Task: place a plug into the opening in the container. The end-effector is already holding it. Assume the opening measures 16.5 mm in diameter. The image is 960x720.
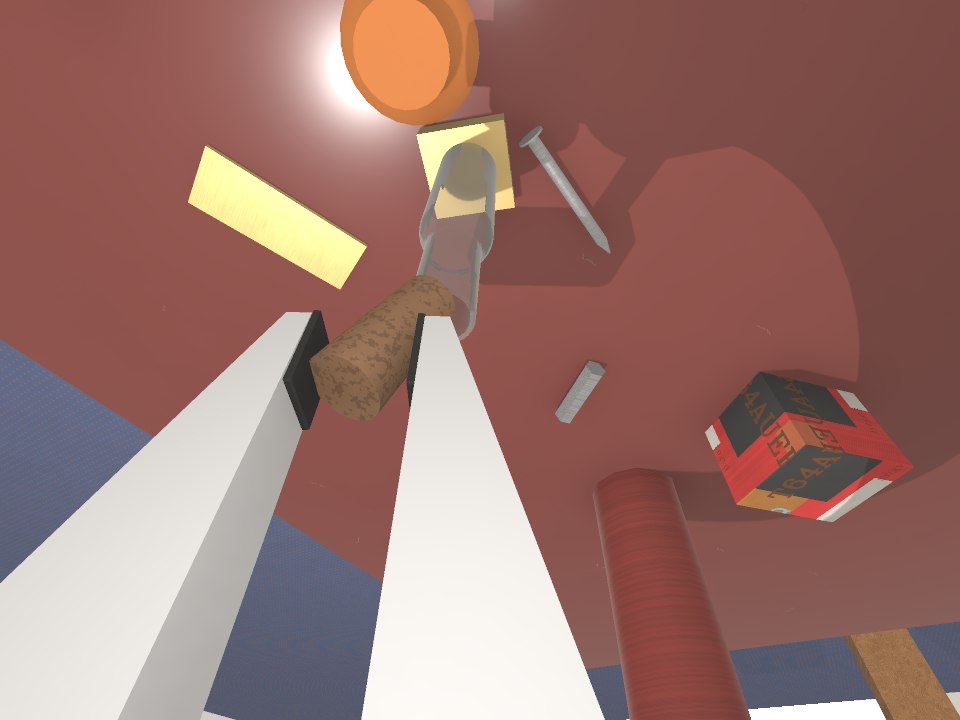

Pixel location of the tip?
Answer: (429, 300)
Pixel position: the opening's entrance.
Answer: (441, 316)
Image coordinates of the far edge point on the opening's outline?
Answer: (436, 339)
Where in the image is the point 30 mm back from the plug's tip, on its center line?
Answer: (363, 368)
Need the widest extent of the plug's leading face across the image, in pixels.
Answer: 57 px
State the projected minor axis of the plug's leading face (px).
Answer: 41 px
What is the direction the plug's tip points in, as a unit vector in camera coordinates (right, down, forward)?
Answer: [0.38, -0.58, 0.73]
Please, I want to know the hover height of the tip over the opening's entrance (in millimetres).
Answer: 4.5 mm
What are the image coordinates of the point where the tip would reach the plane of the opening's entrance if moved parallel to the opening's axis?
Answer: (431, 291)
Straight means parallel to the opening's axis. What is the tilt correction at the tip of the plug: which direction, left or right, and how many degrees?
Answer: Left, 20°
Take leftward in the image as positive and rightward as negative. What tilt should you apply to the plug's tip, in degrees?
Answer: 20°
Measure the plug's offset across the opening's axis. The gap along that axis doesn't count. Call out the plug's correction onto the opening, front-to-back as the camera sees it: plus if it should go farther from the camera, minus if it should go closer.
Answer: +7.6 mm
